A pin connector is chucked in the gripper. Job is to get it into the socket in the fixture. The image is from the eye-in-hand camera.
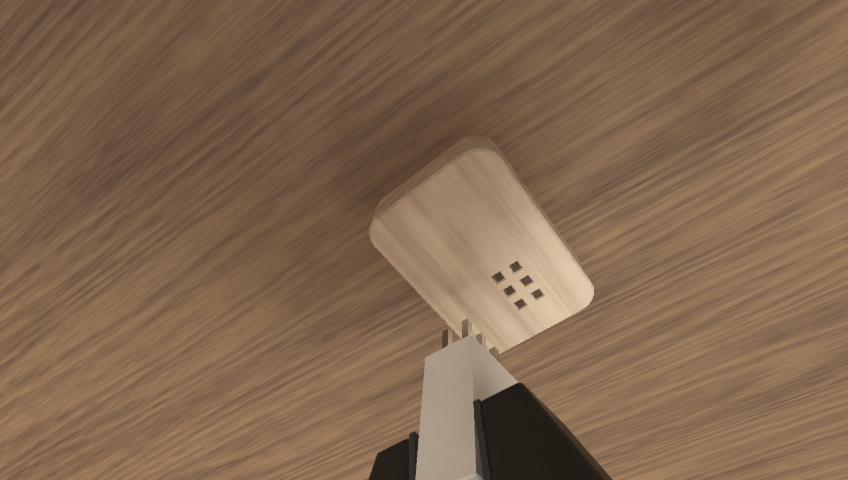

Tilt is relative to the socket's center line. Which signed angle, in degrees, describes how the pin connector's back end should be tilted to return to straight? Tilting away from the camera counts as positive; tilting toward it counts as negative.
-5°

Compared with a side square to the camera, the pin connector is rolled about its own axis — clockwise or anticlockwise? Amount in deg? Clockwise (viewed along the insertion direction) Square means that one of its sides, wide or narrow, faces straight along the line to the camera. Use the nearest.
Anticlockwise, 34 deg

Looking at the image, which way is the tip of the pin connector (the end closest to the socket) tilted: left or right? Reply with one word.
right

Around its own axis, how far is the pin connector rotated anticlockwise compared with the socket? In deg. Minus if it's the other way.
0

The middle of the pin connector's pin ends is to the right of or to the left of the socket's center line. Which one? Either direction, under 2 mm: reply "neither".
Left

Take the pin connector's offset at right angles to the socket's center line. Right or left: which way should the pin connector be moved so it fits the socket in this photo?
right

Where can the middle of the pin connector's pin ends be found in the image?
[470, 340]

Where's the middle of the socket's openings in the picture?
[518, 286]

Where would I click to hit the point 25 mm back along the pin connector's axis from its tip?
[474, 450]

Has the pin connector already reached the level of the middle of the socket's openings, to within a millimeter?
No

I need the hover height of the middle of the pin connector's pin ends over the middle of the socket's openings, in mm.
19.1 mm

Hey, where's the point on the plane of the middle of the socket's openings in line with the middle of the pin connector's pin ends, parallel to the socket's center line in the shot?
[467, 290]

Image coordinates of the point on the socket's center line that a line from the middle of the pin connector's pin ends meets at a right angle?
[531, 336]

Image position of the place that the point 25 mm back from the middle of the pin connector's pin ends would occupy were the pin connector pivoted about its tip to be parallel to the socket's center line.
[478, 441]
